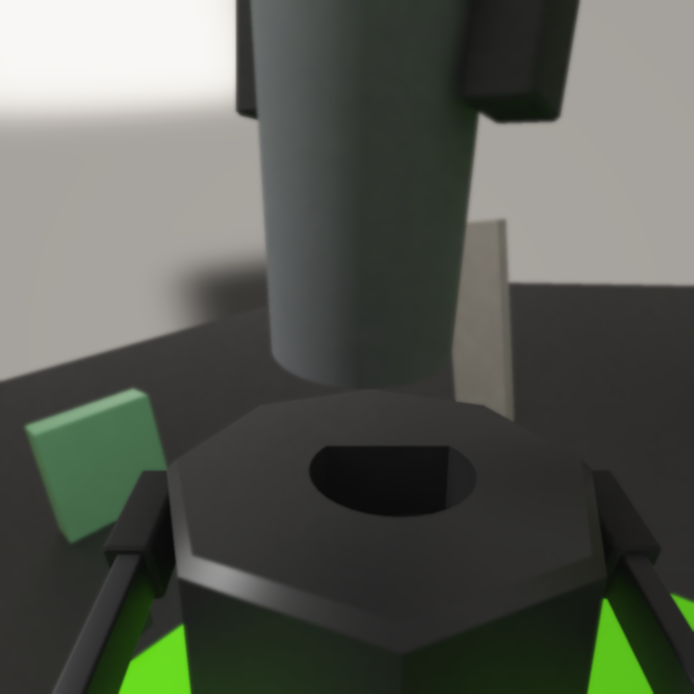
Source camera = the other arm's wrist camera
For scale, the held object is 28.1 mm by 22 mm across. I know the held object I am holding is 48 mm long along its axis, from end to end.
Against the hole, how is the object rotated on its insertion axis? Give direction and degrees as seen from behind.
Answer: Anticlockwise 35°
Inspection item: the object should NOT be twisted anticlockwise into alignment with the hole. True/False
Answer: True
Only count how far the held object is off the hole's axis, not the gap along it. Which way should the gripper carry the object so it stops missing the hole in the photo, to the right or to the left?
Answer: It should carry it to the right.
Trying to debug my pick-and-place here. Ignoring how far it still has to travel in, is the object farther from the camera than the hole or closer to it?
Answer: Closer
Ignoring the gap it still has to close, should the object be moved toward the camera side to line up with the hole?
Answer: No
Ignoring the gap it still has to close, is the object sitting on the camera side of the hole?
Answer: Yes
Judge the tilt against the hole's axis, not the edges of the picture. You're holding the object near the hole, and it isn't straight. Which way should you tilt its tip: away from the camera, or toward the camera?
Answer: toward
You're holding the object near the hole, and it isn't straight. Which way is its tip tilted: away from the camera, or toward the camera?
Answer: away
